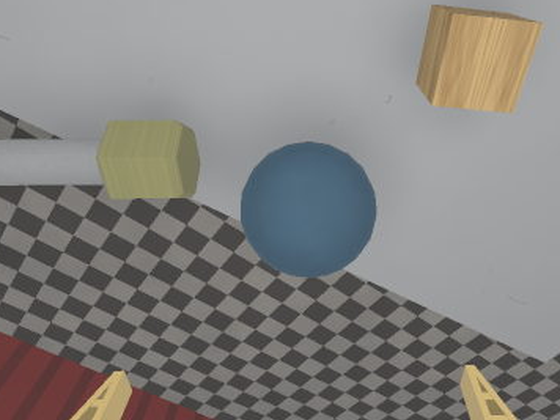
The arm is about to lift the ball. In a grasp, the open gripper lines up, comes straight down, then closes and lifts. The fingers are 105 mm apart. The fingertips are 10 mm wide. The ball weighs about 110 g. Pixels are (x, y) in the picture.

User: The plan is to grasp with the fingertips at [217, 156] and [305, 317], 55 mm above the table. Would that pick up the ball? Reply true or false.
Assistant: false
